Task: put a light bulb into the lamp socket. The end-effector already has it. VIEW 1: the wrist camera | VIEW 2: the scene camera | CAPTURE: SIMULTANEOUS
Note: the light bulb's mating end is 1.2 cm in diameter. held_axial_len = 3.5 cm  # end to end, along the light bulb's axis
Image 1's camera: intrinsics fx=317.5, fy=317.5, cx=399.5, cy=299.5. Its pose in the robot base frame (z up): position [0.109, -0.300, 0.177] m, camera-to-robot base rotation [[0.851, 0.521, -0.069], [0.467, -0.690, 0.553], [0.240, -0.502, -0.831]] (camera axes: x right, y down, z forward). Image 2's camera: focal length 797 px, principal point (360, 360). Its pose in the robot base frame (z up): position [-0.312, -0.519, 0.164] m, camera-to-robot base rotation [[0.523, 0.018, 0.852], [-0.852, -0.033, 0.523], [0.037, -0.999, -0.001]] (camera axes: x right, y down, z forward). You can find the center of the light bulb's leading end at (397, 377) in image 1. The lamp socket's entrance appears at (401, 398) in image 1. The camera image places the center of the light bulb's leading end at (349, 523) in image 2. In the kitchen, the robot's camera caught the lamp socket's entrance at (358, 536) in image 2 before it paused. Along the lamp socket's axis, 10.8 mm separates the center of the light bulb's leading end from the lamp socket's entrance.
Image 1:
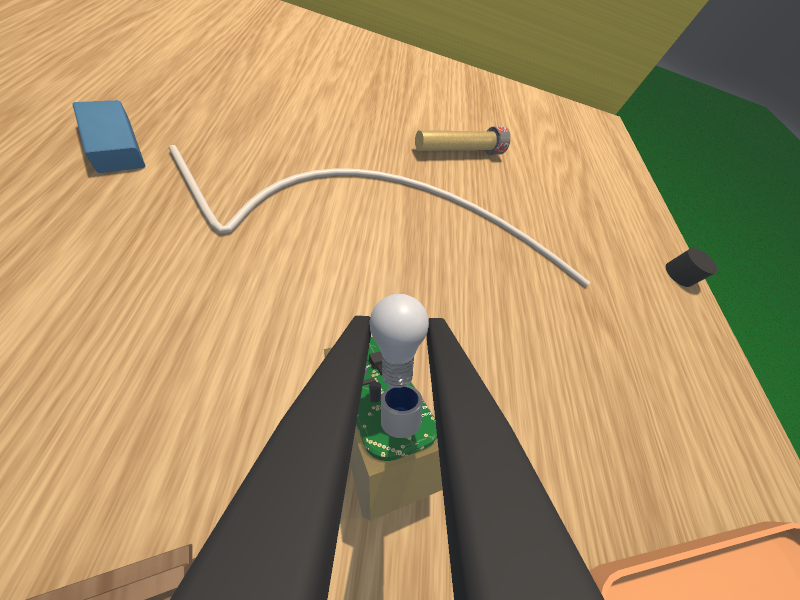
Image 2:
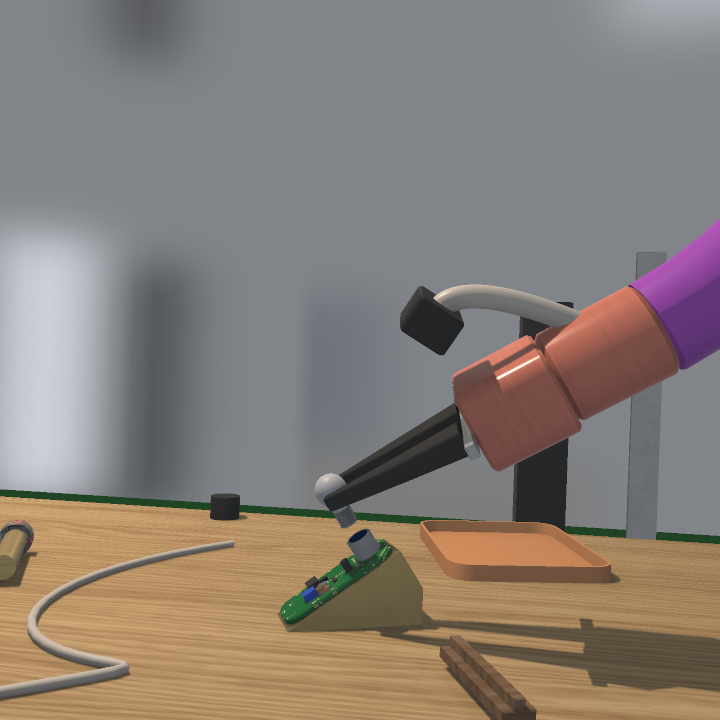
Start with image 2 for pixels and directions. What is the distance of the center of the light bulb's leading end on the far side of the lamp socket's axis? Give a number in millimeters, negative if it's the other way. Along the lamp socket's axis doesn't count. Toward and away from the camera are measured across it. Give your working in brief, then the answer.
Image 2: leading end at (349, 523), lamp socket at (358, 536)
Image 1: leading end at (397, 377), lamp socket at (401, 398)
Let g be the gap along the axis, d the offset away from image 2's camera, and s the offset to the right in image 2
s ≈ -0.5 mm
In image 2 it looks 9.5 mm out along the axis: 0.94 g + 0.33 d = 9.5
In image 1 it looks -1.9 mm across the axis (right is positive): 0.95 d + 0.32 s = -1.9
Solving: g = 10.7 mm, d = -1.8 mm
Final answer: -1.8
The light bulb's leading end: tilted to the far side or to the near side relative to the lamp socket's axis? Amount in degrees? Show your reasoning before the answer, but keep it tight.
If it were straight, the light bulb would be seen about 72° from end-on
It's seen about 71° from end-on
Its back end leans 72 - 71 = 1° to the near side, so its leading end points to the far side
Final answer: far side, 1°
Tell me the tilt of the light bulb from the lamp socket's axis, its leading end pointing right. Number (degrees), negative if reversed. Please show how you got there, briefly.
Leading end at (349, 523)
30 mm back along its center line: (327, 483)
If it were straight, that would be at (325, 484)
The difference has a component of 2.1 px right
At about 1.61 px/mm, that's 2.1 / 1.61 = 1.3 mm
Its back end leans asin(1.3 / 30) = 2° that way, so its leading end points left
Final answer: -2
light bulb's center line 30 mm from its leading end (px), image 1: (399, 310)
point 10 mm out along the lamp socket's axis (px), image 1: (402, 378)
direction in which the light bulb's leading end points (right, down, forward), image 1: [-0.03, 0.87, 0.50]
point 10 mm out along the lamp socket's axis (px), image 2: (350, 523)
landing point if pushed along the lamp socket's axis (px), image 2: (357, 537)
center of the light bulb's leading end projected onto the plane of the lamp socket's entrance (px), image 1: (396, 398)
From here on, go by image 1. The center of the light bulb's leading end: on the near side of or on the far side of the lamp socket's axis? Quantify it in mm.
near side, 0.1 mm
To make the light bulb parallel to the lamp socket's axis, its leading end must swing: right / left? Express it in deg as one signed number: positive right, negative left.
0
